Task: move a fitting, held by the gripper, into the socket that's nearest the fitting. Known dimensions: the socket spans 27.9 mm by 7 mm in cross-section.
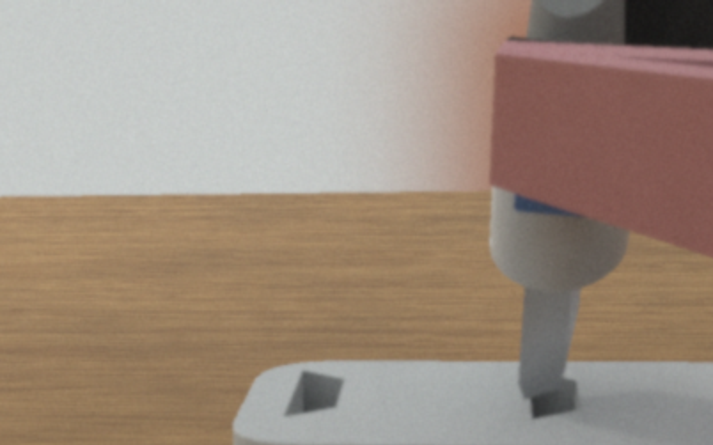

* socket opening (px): [554, 394]
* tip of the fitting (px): [549, 362]
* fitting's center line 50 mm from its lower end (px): [574, 41]
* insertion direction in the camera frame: [0.04, 0.95, 0.32]
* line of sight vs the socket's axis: 76 deg
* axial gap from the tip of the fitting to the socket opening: 3.9 mm
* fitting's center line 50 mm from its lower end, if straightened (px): [561, 7]
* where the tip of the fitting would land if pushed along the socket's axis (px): [548, 388]
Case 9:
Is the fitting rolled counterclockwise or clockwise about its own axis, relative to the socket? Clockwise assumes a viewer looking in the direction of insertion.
clockwise
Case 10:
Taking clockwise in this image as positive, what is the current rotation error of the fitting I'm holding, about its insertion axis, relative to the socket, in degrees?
+8°
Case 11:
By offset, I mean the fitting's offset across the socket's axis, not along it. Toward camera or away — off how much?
3.6 mm away from the camera.
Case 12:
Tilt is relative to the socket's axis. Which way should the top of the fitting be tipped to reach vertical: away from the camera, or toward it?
away
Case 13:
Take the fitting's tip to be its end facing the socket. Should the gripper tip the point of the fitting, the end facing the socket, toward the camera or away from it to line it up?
Toward the camera
